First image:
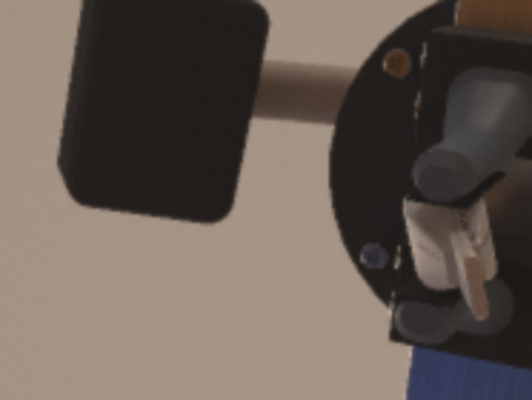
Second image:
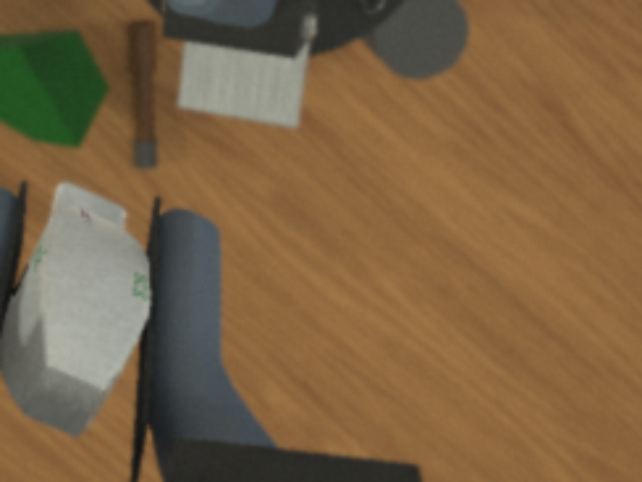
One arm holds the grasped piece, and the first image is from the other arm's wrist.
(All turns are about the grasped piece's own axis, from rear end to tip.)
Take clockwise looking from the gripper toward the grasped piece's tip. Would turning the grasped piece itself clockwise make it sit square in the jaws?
No
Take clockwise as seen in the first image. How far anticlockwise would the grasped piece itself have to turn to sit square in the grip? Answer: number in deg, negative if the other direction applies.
-19
